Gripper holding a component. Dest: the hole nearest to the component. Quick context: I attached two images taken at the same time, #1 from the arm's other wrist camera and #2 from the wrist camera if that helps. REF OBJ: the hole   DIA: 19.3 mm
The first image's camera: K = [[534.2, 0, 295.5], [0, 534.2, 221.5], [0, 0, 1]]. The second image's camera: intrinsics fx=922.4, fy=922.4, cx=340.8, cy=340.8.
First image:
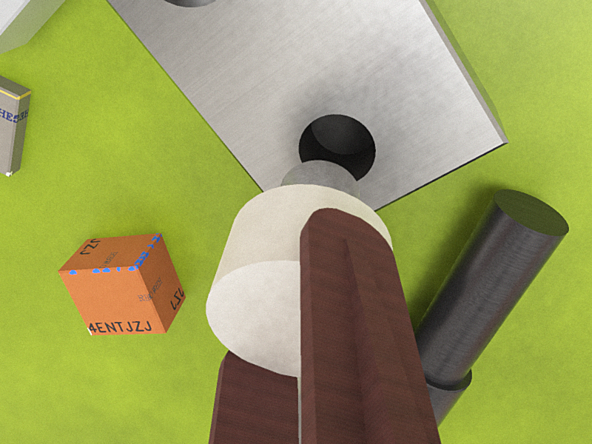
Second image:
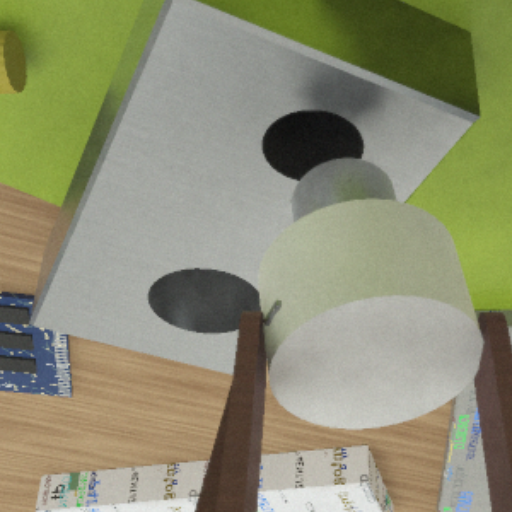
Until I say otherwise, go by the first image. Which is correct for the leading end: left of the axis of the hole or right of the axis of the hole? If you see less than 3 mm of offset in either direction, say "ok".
ok
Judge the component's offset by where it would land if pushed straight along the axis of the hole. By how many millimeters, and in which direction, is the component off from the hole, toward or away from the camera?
5 mm away from the camera
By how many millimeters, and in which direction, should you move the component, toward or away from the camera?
5 mm toward the camera
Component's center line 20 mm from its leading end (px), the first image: (309, 251)
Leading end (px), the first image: (320, 191)
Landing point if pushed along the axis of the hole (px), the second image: (341, 147)
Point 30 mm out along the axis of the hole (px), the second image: (310, 276)
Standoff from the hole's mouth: 12 mm
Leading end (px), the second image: (342, 196)
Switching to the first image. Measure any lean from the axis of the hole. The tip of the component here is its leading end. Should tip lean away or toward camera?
away
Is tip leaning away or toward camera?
toward
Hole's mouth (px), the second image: (313, 147)
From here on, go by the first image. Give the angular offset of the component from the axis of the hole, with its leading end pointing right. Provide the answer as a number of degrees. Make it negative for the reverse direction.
-4
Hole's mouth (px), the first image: (336, 151)
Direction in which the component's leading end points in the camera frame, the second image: [-0.14, -0.78, 0.62]
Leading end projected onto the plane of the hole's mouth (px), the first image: (327, 168)
